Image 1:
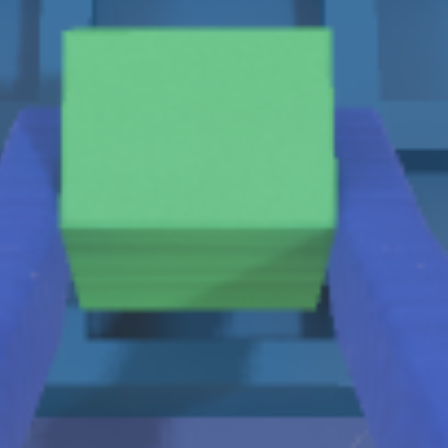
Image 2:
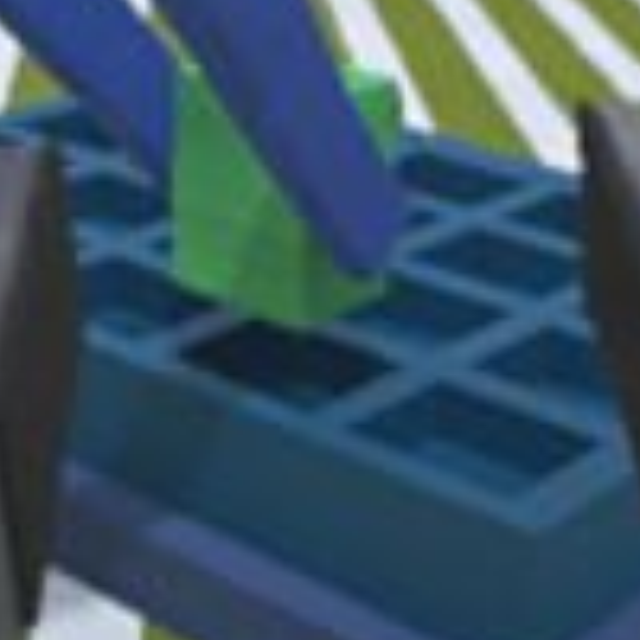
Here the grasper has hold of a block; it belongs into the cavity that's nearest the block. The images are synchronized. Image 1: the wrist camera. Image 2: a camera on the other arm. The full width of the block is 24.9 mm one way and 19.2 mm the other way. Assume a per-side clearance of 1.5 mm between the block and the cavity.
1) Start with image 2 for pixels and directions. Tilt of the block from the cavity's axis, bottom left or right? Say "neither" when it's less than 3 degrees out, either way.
neither
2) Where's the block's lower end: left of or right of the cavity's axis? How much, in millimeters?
1 mm left
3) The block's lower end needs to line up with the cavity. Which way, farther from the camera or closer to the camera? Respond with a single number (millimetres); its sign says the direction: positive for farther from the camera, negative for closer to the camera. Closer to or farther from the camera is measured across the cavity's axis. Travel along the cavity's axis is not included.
0
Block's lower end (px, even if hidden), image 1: (198, 223)
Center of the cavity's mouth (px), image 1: (209, 243)
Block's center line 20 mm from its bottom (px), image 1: (197, 167)
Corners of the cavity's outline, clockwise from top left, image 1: (88, 150), (329, 150), (335, 339), (85, 339)
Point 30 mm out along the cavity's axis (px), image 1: (210, 163)
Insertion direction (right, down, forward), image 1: [0.03, 0.35, 0.94]
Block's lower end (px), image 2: (279, 289)
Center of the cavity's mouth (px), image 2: (285, 359)
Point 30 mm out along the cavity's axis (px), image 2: (294, 165)
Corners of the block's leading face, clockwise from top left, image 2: (175, 283), (260, 251), (383, 295), (300, 331)
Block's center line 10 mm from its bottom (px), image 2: (281, 224)
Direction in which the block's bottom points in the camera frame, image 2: [-0.05, 0.97, 0.26]
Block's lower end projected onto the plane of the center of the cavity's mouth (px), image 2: (276, 358)
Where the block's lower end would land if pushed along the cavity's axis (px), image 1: (198, 249)
